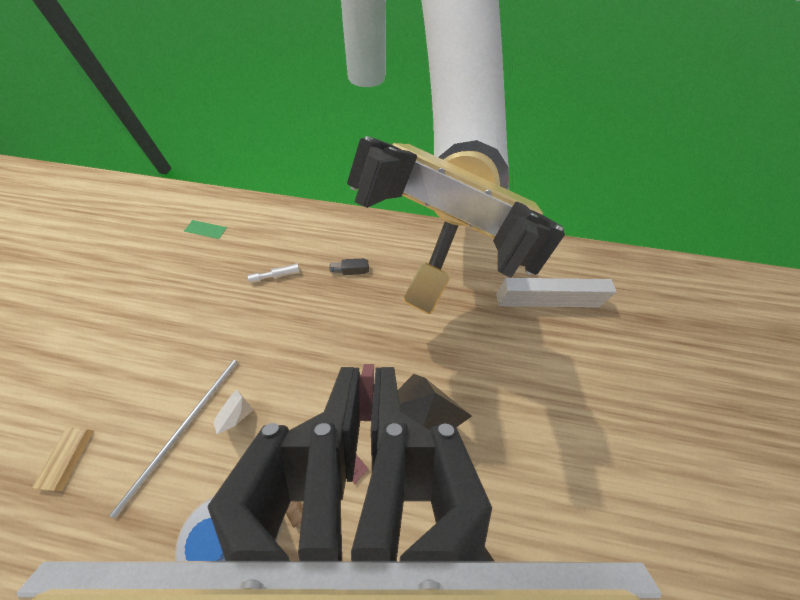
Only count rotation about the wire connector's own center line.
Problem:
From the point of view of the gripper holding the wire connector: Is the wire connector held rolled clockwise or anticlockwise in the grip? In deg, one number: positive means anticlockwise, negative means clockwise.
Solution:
-1

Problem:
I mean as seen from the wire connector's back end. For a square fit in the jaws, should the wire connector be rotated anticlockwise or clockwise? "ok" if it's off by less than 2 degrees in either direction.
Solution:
ok
